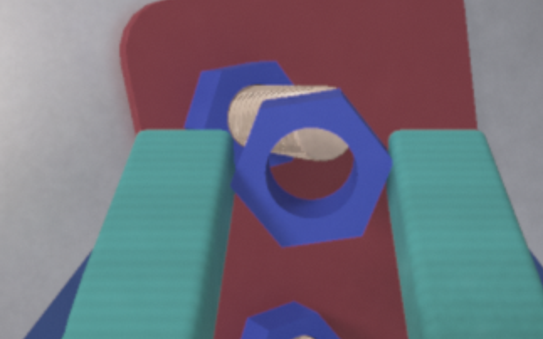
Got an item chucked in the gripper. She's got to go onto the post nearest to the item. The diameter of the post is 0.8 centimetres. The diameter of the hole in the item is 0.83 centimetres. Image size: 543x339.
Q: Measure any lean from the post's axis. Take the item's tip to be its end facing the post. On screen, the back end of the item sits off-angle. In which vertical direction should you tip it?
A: Up
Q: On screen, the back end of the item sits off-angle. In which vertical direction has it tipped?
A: Down
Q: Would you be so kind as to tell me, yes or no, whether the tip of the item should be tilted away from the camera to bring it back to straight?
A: No
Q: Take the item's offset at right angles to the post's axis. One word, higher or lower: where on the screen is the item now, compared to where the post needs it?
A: lower
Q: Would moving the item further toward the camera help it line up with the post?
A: No
